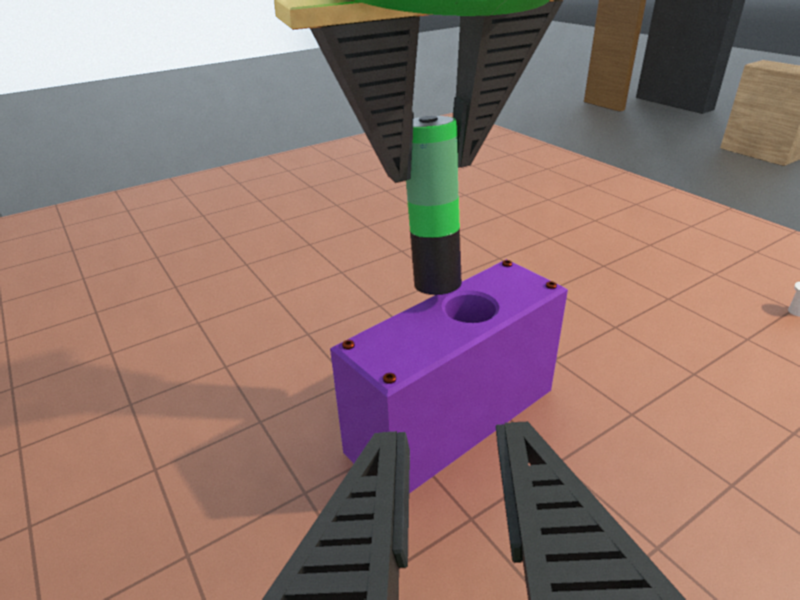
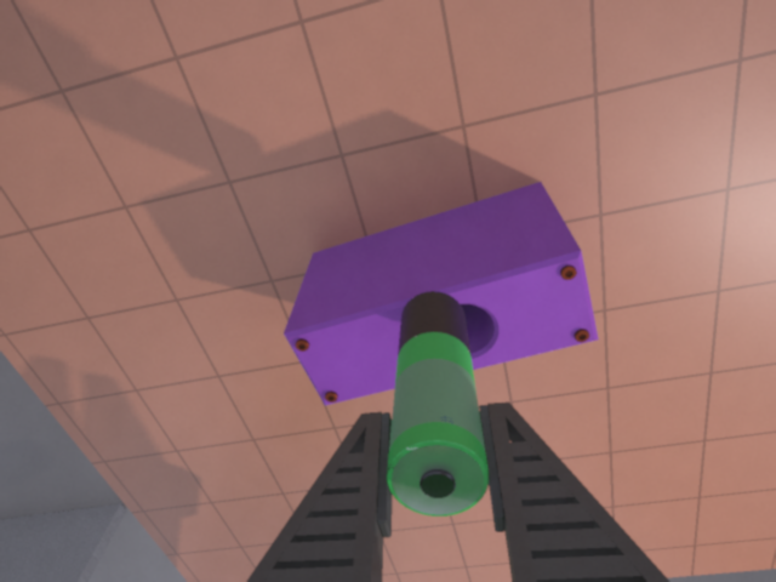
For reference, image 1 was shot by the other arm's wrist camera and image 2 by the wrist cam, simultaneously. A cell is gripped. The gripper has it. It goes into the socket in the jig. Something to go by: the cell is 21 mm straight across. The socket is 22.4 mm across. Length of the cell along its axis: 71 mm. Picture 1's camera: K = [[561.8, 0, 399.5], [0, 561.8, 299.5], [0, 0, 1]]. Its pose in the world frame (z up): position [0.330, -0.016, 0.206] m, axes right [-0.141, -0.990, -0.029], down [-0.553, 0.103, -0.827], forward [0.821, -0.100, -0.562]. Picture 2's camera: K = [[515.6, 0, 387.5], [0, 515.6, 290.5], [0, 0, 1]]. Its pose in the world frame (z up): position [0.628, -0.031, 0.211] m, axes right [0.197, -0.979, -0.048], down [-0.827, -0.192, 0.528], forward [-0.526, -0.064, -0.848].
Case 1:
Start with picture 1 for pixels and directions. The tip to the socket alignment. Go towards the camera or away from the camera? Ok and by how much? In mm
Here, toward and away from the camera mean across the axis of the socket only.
towards, 4.8 mm
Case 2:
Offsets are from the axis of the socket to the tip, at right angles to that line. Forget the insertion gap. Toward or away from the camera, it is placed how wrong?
Too far away from the camera
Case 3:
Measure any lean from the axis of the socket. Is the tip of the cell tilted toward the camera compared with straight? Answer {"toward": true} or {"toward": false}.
{"toward": true}
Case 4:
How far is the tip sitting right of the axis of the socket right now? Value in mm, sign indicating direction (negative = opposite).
-14.5
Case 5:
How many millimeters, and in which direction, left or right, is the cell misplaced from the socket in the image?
14.5 mm, left
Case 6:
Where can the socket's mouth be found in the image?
(470, 306)
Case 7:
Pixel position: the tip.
(437, 284)
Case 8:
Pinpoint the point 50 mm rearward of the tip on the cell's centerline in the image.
(431, 172)
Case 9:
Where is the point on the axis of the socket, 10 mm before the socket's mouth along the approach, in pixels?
(471, 286)
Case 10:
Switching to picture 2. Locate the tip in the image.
(432, 319)
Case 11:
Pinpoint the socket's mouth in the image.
(462, 332)
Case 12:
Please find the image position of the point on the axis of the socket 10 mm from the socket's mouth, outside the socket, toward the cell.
(465, 350)
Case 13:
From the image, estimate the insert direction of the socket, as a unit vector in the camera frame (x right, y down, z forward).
[0.05, -0.53, 0.85]
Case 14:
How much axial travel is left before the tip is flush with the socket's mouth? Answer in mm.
7.6 mm
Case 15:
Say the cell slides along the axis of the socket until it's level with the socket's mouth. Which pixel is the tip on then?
(432, 306)
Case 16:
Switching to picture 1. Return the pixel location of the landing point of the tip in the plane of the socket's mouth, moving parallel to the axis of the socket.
(437, 299)
